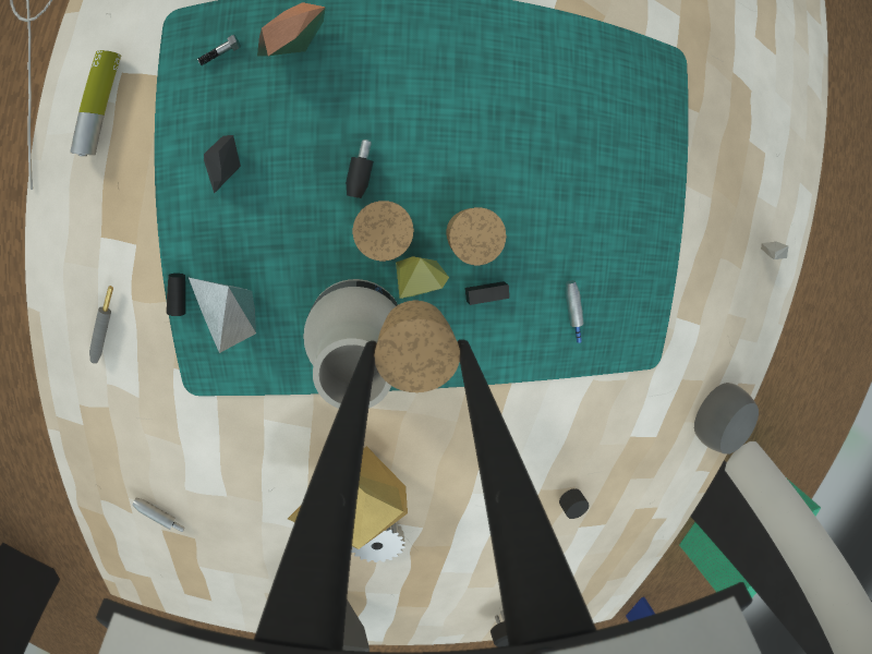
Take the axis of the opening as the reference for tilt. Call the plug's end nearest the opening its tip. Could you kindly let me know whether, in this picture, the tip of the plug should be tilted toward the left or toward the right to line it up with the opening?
The tip should be tilted toward the left.

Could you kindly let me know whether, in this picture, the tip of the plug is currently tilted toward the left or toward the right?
The tip is tilted toward the right.

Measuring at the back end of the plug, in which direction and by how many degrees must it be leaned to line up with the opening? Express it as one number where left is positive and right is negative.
-5°

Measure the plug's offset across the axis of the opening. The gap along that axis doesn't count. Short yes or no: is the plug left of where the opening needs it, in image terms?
No

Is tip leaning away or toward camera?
toward

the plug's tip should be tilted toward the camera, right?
no

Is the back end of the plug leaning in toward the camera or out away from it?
away

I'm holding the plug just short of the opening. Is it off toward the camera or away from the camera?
It's off toward the camera.

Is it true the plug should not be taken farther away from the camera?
No
